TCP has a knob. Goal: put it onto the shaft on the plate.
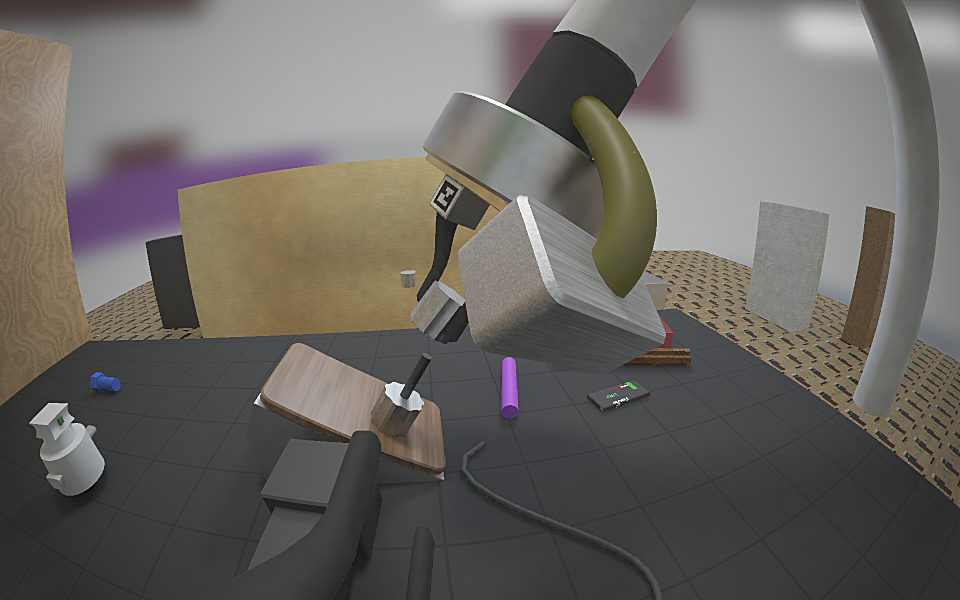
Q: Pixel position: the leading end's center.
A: (428, 328)
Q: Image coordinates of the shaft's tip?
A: (427, 356)
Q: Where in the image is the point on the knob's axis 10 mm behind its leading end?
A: (441, 312)
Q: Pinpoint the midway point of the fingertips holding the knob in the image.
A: (433, 319)
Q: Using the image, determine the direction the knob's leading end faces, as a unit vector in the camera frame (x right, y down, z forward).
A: [-0.61, 0.78, 0.13]
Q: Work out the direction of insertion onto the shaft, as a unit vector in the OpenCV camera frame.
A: [-0.50, 0.84, 0.20]
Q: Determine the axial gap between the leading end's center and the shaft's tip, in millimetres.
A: 13
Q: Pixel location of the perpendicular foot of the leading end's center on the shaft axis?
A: (440, 333)
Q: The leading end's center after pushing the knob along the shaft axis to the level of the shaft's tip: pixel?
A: (416, 351)
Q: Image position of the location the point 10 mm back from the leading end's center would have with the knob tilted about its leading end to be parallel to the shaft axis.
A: (439, 311)
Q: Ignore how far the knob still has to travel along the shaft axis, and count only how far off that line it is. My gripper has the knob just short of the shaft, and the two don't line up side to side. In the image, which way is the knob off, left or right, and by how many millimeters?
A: Left, 6 mm
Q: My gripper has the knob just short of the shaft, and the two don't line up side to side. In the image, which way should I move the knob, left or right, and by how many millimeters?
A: Right, 6 mm
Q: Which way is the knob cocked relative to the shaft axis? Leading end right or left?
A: left
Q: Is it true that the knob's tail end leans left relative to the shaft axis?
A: no
